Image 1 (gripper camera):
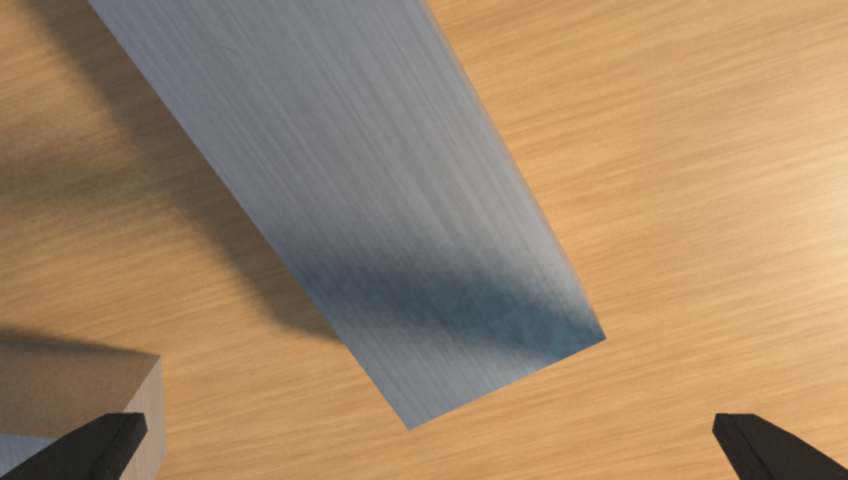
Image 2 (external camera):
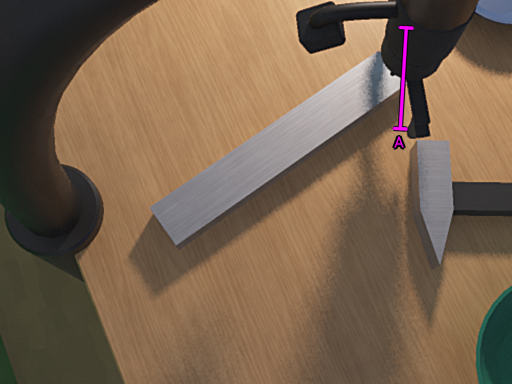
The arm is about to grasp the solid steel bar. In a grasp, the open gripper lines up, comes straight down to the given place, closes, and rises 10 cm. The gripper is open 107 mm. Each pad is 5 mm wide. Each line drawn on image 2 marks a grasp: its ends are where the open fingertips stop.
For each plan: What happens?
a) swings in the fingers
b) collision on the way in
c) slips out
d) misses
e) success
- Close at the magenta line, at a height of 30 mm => d
